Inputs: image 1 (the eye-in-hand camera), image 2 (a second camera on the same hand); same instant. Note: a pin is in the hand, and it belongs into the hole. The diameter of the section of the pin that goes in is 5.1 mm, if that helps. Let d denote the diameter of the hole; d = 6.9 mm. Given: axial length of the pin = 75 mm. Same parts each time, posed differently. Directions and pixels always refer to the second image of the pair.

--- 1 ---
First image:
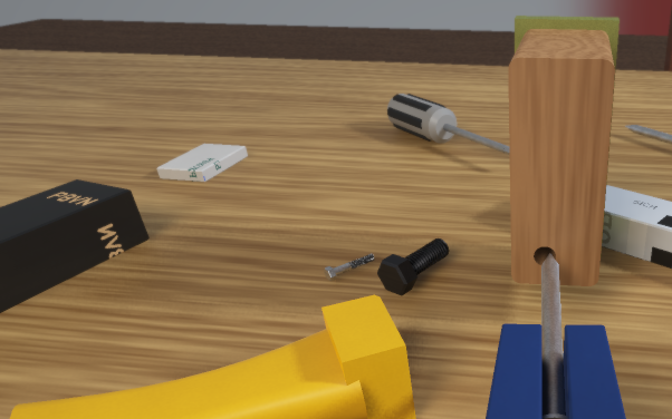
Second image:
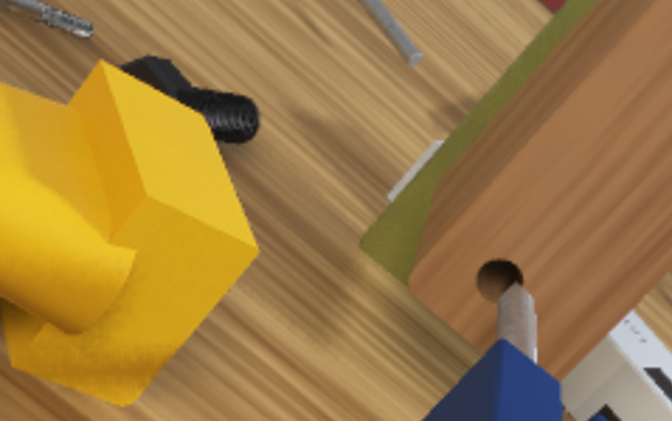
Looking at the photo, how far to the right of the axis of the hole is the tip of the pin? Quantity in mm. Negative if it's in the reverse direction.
+2.3
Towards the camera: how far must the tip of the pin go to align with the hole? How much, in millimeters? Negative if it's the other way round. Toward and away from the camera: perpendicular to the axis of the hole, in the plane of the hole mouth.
-0.6
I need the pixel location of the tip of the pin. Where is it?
(515, 284)

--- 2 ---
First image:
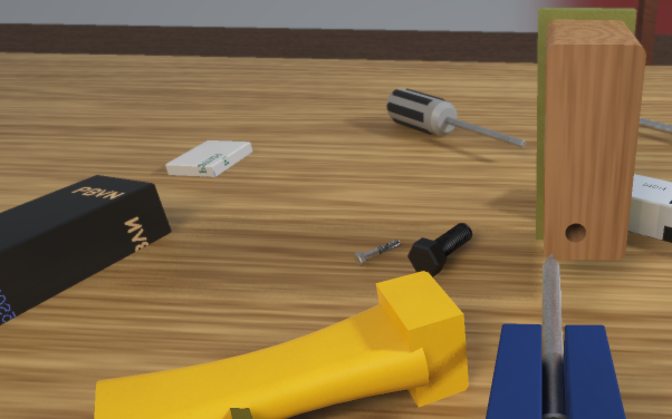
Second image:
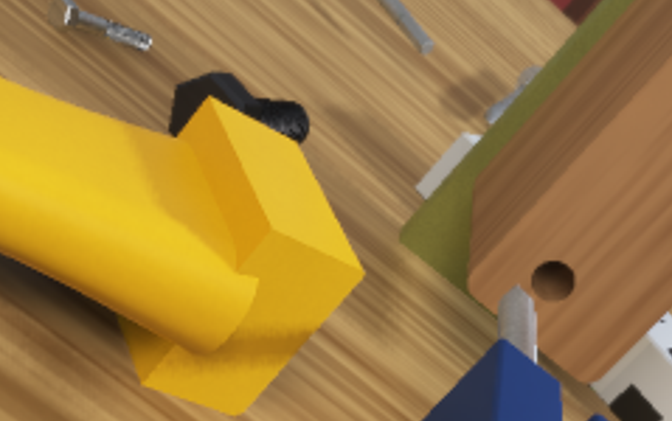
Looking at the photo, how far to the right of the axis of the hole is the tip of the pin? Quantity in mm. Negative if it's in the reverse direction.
-5.5
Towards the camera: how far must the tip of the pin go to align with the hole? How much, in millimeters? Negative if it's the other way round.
-6.3
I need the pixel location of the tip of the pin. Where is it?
(516, 287)

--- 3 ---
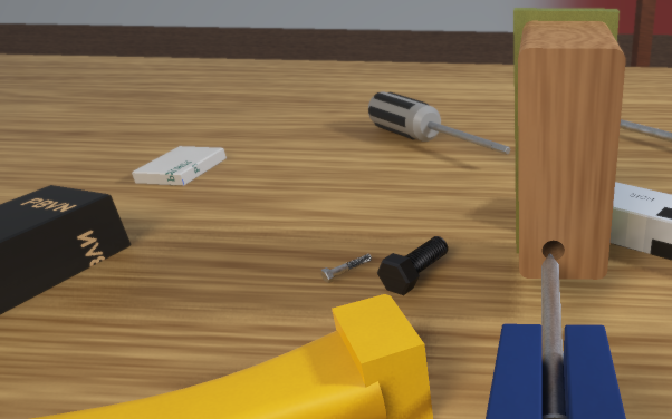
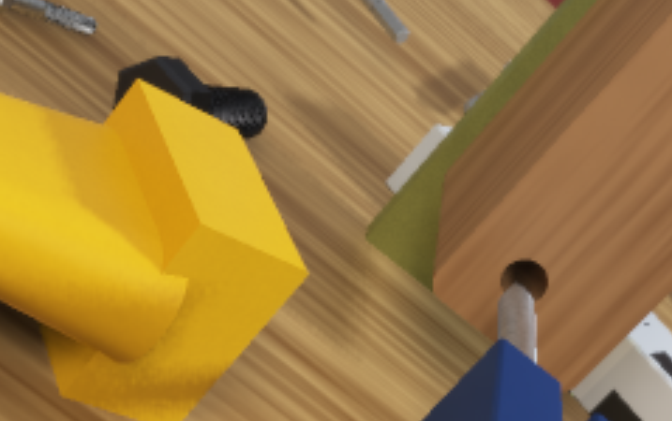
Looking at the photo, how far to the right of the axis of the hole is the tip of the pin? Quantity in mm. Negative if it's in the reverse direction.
-1.2
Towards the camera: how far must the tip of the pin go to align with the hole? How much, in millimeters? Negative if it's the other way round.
-0.2
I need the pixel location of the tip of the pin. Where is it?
(515, 284)

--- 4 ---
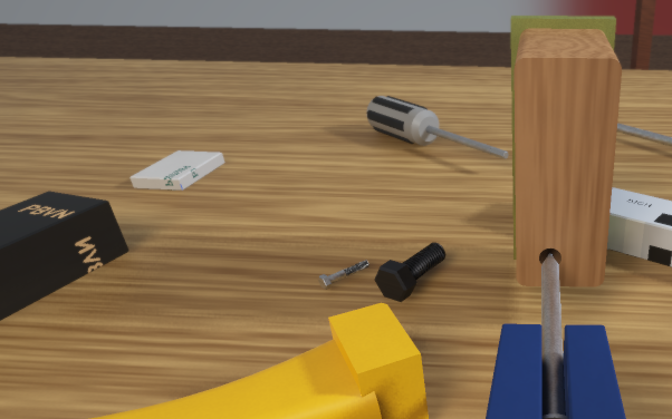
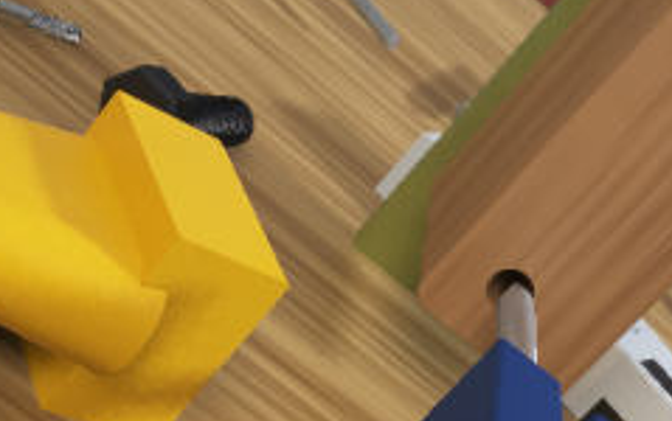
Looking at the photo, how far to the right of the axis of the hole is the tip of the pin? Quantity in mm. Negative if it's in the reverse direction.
+0.8
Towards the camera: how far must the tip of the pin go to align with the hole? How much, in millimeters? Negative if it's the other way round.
-1.1
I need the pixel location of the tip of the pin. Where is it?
(515, 284)
